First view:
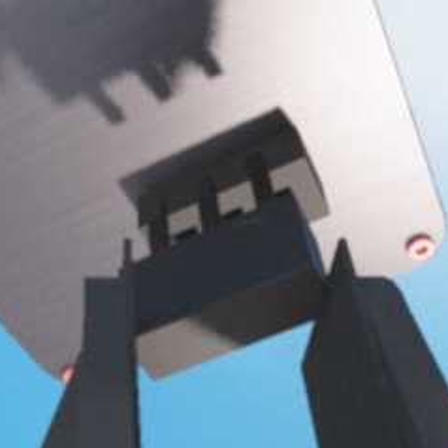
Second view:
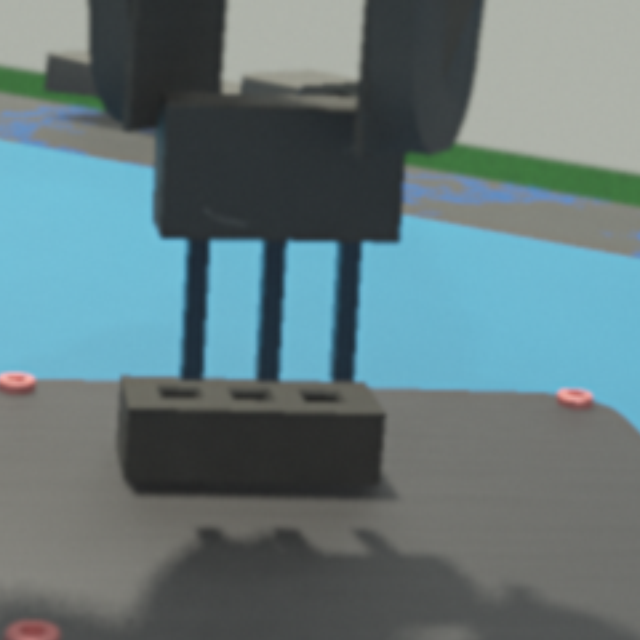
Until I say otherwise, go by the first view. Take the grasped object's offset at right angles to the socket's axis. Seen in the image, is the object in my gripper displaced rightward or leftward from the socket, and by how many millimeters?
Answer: Leftward, 3.5 mm
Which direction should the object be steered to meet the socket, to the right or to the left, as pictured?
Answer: It should be steered to the right.
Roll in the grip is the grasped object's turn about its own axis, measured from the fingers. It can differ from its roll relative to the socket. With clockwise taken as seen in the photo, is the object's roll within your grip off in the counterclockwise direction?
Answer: Yes
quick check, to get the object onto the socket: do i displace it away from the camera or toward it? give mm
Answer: away from the camera, 12.4 mm
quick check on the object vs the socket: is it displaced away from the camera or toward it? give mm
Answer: toward the camera, 12.4 mm
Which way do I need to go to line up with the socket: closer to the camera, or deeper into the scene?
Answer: Deeper into the scene.
